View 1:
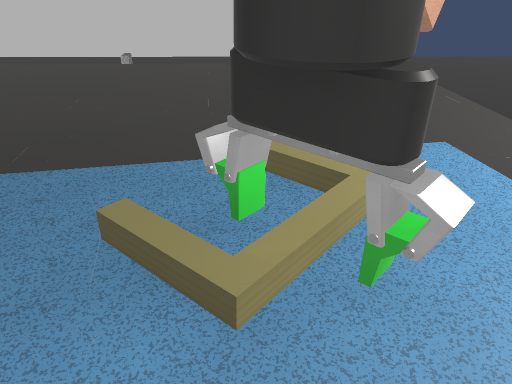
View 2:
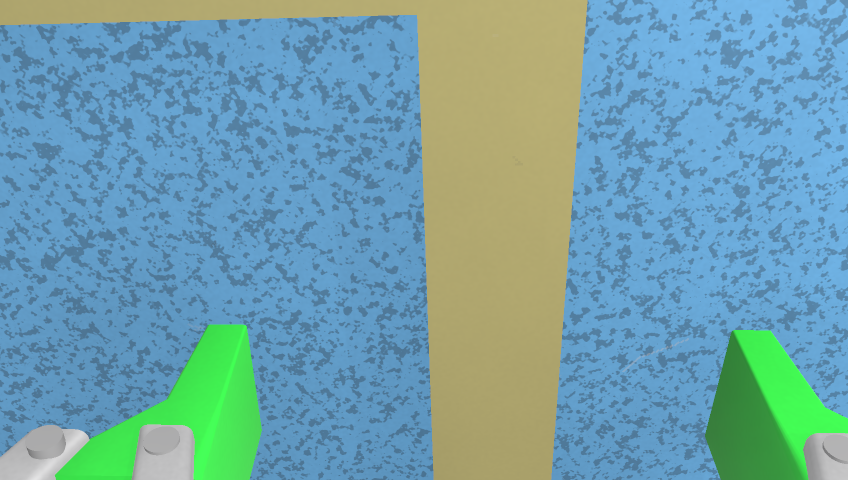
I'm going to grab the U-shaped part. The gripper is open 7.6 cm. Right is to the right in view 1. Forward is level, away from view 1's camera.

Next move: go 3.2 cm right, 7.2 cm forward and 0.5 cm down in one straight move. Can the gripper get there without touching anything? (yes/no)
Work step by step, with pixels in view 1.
Path of the gripper's tip: [304, 238] to [338, 186]
Height above the table: 0.7 cm to 0.2 cm
After 5.2 cm, a finger hits the U-shaped part at [279, 152].
Answer: no
